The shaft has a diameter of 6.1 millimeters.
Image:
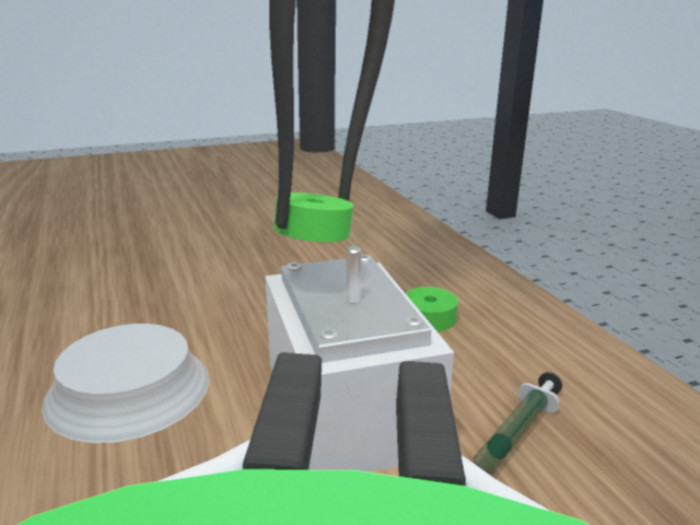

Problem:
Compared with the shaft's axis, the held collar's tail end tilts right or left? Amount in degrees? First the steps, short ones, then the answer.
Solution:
Lower end at (311, 231)
10 mm back along its center line: (314, 209)
If it were straight, that would be at (311, 210)
The difference has a component of 2.8 px right
At about 2.33 px/mm, that's 2.8 / 2.33 = 1.2 mm
Its tail end leans asin(1.2 / 10) = 7° that way, so its lower end points left
Answer: right, 7°

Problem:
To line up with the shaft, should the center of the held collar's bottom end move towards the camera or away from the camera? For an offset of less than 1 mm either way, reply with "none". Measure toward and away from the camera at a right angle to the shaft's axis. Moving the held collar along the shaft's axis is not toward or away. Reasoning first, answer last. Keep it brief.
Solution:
Lower end at (311, 231), shaft at (353, 248)
Gap along the axis ≈ 3.1 mm
Pushed straight on, it lands at (311, 238)
Its miss has a component of 10.3 px away from the camera
Scale that way ≈ 0.89 px/mm
Offset = 10.3 / 0.89 = 11.6 mm
Answer: towards

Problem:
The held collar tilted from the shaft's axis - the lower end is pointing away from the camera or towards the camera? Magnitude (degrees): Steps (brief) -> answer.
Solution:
Lower end at (311, 231)
10 mm back along its center line: (314, 209)
If it were straight, that would be at (311, 210)
The difference has a component of 1.0 px away from the camera
At about 0.78 px/mm, that's 1.0 / 0.78 = 1.3 mm
Its tail end leans asin(1.3 / 10) = 7° that way, so its lower end points towards the camera
Answer: towards, 7°

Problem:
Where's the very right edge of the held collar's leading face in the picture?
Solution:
(349, 236)

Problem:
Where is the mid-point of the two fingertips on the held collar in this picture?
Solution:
(312, 223)

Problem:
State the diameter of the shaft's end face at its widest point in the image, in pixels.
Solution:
12 px

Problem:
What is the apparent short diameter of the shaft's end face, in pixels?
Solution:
5 px

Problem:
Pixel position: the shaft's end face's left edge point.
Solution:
(347, 248)

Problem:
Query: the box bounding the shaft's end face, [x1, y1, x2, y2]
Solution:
[347, 246, 359, 250]

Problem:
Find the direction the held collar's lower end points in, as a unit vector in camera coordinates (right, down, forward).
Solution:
[-0.12, 0.95, 0.28]

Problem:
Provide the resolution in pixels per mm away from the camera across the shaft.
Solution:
0.9

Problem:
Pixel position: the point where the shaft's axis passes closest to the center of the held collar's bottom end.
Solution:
(353, 241)
